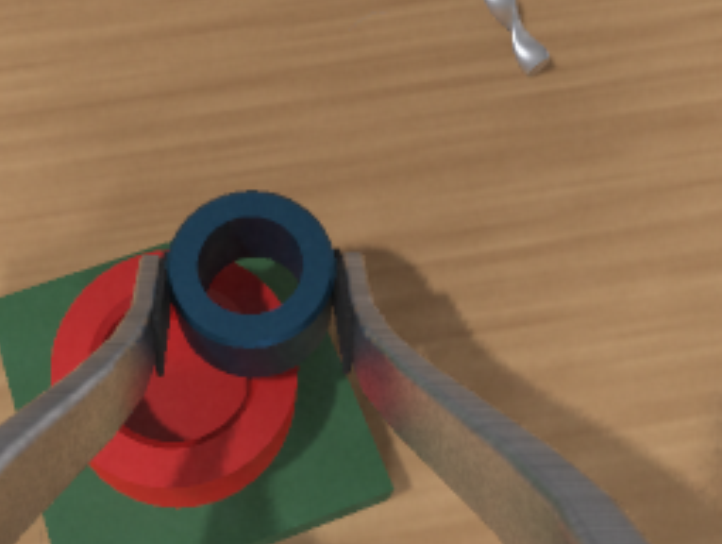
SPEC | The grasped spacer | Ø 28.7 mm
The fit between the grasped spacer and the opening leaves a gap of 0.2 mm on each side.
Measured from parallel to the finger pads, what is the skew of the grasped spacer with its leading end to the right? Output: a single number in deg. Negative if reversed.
2
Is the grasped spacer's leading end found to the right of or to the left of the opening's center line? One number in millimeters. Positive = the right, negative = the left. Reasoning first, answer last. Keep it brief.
Leading end at [254, 302], opening at [174, 362]
Gap along the axis ≈ 6.1 mm
Pushed straight in, it lands at [254, 314]
Its miss has a component of 85.3 px to the right
Scale that way ≈ 5.35 px/mm
Offset = 85.3 / 5.35 = 15.9 mm
Final answer: 15.9
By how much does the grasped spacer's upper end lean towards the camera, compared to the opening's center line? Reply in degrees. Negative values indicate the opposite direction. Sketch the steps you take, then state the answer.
If it were straight, the grasped spacer would be seen about 22° from end-on
It's seen about 21° from end-on
Its upper end leans 22 - 21 = 1° nearer to the camera, so its leading end points further from the camera
Final answer: 1
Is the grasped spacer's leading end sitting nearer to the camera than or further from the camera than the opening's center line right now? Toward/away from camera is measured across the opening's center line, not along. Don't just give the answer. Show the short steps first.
Leading end at [254, 302], opening at [174, 362]
Gap along the axis ≈ 6.1 mm
Pushed straight in, it lands at [254, 314]
Its miss has a component of 38.0 px further from the camera
Scale that way ≈ 5.07 px/mm
Offset = 38.0 / 5.07 = 7.5 mm
Final answer: Further
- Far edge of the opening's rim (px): [167, 290]
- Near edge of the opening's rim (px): [181, 439]
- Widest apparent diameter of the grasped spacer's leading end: 156 px
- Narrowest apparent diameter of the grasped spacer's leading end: 146 px
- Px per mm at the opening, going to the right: 5.4
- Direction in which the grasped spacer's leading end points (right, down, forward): [0.05, 0.42, 0.90]
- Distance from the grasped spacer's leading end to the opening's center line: 17.6 mm
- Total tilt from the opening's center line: 2°
